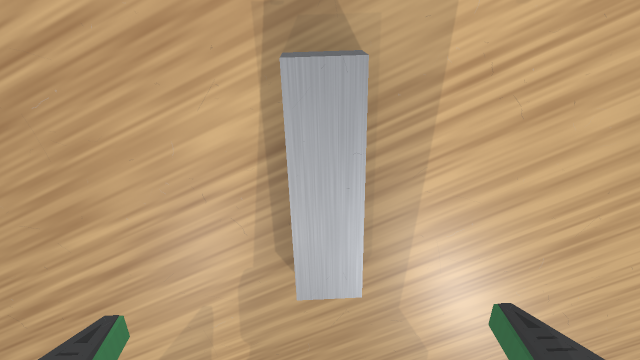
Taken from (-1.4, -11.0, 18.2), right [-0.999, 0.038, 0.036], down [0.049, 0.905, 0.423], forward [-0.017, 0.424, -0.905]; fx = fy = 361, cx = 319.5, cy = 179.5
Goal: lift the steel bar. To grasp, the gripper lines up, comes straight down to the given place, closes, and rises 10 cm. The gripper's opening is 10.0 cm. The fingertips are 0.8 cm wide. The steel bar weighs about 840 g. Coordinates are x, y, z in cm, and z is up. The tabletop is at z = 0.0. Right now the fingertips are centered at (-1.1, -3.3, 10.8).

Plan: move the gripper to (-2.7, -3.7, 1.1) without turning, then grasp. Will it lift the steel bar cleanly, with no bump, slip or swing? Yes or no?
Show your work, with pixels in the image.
Open fingertips: (240, 168) and (434, 164)
Their height above the table: 1.1 cm
Way in: clear.
The fingers overlap it by 1.0 cm from their tips.
Width at the pads: 3.7 cm
Once gripped, the pads press on it head-on.
Weight: about 840 g
Center of mass: (326, 187), 1.2 cm horizontally from the middle of where it's gripped
The pads can hold that.
Answer: Yes

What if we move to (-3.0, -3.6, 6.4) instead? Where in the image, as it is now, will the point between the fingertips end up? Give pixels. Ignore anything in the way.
(358, 223)
